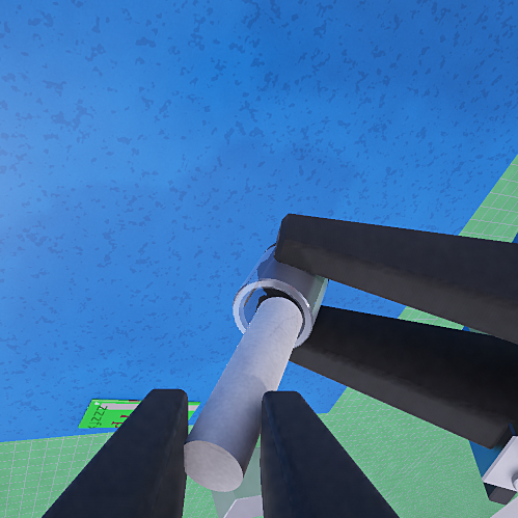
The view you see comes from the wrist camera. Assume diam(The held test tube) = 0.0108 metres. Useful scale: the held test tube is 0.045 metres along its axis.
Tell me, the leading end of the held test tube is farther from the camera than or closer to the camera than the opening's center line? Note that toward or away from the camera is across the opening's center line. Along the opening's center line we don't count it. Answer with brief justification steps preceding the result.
Tip at (280, 315), opening at (271, 316)
Gap along the axis ≈ 0.2 mm
Pushed straight in, it lands at (280, 314)
Its miss has a component of 6.3 px closer to the camera
Scale that way ≈ 3.49 px/mm
Offset = 6.3 / 3.49 = 1.8 mm
=> closer
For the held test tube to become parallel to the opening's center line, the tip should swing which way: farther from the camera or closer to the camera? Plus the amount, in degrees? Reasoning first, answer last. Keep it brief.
If it were straight, the held test tube would be seen about 35° from end-on
It's seen about 36° from end-on
Its back end leans 36 - 35 = 1° farther from the camera, so its tip points closer to the camera
=> 1° farther
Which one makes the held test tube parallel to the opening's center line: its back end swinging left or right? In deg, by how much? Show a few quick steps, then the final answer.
Tip at (280, 315)
30 mm back along its center line: (240, 402)
If it were straight, that would be at (240, 399)
The difference has a component of 1.3 px right
At about 5.55 px/mm, that's 1.3 / 5.55 = 0.2 mm
Its back end leans asin(0.2 / 30) = 0° that way
=> 0°
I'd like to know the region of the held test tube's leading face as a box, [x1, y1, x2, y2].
[260, 297, 300, 332]
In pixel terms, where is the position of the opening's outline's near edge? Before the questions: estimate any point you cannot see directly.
(282, 293)
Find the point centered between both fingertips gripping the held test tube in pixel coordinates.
(224, 432)
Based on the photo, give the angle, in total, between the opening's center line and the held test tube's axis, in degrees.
1
